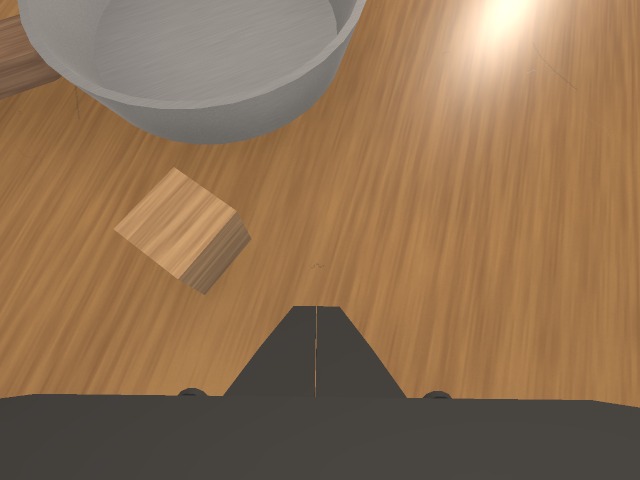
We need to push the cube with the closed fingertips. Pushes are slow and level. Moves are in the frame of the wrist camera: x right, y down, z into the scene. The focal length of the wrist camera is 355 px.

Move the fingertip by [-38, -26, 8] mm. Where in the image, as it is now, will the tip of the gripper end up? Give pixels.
[203, 241]

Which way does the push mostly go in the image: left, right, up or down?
left

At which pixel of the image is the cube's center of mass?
[190, 234]

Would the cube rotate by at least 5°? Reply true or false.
false

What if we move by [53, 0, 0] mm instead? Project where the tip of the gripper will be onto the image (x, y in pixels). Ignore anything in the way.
[484, 324]

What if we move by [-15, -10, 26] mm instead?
[279, 283]

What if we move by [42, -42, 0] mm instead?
[449, 189]

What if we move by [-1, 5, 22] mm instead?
[313, 325]
